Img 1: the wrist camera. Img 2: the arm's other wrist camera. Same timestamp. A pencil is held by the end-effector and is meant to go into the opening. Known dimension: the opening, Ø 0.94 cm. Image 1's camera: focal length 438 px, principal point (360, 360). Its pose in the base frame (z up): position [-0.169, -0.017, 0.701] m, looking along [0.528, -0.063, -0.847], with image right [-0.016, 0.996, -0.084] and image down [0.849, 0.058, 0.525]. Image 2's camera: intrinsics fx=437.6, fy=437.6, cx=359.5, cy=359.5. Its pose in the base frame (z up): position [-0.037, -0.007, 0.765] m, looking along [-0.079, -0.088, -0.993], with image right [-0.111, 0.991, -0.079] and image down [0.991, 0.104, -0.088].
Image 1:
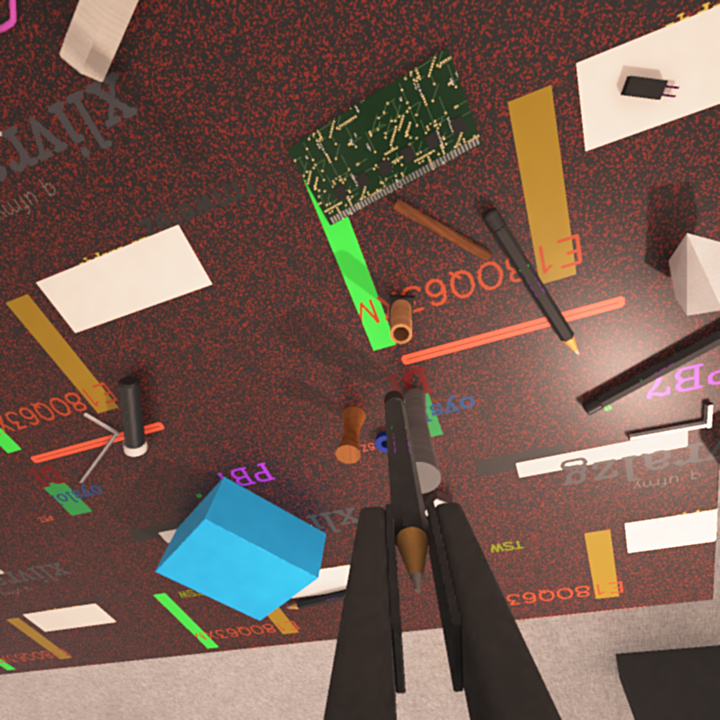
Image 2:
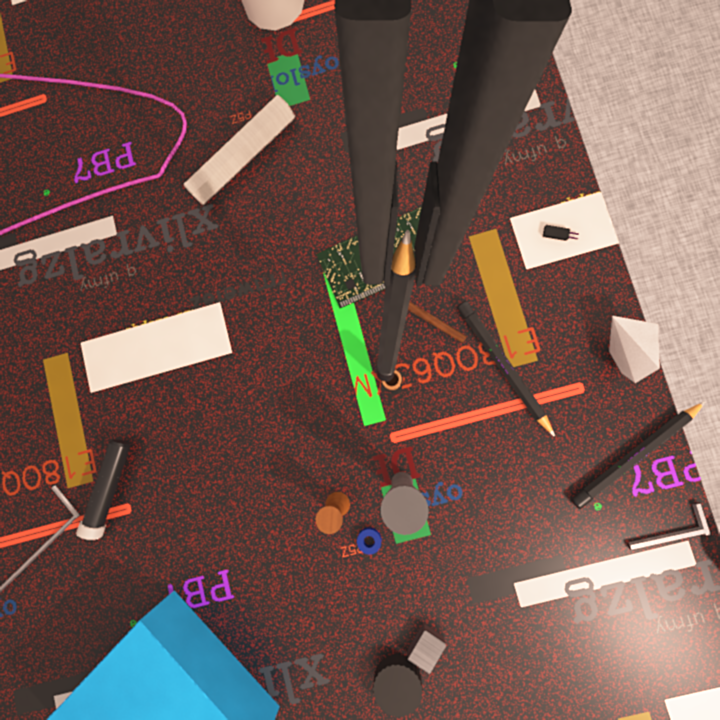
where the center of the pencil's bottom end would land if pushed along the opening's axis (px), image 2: (387, 379)
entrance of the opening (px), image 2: (391, 379)
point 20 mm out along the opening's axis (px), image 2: (391, 377)
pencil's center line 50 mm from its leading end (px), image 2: (391, 332)
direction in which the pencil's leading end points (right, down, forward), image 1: [0.03, -0.25, 0.97]
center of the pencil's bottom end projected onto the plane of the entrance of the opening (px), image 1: (395, 334)
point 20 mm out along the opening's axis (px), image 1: (400, 351)
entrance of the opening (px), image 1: (401, 334)
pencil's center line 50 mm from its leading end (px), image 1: (400, 448)
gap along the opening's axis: 61.7 mm
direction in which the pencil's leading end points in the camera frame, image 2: [0.00, 0.37, 0.93]
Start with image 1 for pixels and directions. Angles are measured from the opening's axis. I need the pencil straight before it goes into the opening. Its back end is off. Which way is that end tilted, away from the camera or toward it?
Toward the camera.
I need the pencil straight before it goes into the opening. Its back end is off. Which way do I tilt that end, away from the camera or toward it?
Away from the camera.
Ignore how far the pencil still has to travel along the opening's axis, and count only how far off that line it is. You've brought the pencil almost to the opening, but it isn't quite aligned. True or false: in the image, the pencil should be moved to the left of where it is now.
False
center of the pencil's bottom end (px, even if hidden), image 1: (393, 399)
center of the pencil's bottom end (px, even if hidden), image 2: (385, 374)
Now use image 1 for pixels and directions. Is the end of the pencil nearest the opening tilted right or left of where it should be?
left
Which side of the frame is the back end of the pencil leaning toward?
Right
